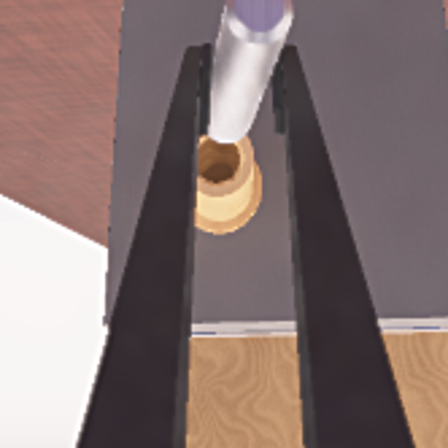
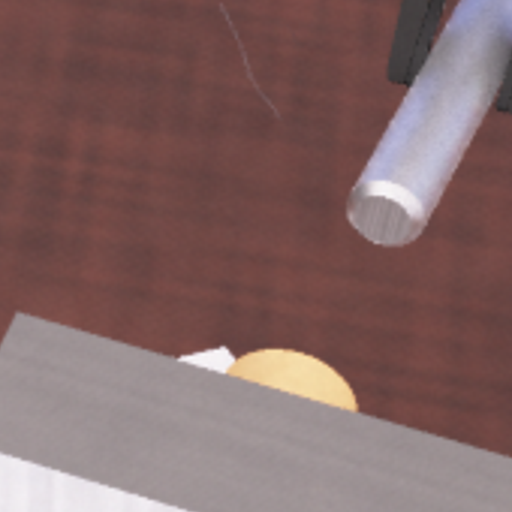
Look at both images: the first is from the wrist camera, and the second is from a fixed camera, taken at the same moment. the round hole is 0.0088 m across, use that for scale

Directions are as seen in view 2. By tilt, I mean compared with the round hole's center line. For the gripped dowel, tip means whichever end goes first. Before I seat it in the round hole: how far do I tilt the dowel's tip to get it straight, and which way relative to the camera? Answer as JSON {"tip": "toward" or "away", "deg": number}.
{"tip": "toward", "deg": 2}

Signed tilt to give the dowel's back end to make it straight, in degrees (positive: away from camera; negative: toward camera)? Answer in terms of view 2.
+2°

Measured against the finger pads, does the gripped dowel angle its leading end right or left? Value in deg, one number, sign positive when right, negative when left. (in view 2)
-5

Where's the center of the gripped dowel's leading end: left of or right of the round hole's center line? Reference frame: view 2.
Right

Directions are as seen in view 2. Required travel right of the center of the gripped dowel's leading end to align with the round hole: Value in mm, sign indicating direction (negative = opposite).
-2.2

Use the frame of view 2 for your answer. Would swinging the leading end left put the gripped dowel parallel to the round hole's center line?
No

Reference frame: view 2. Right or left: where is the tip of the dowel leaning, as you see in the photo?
left

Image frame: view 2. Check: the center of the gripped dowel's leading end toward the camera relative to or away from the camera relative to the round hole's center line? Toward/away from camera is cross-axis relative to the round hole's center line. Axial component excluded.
Toward
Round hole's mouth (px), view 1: [217, 158]
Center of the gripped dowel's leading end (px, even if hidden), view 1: [226, 118]
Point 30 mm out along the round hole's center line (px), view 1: [213, 117]
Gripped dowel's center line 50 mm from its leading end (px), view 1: [255, 23]
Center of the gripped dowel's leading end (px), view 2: [382, 219]
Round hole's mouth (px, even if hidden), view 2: [287, 404]
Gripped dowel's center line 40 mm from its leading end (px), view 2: [492, 19]
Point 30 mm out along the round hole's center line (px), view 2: [354, 232]
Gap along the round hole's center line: 32.4 mm
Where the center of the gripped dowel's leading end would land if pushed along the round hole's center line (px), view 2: [310, 405]
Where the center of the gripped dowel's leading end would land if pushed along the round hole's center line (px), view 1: [229, 162]

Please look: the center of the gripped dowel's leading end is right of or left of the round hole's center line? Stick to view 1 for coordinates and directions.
Right
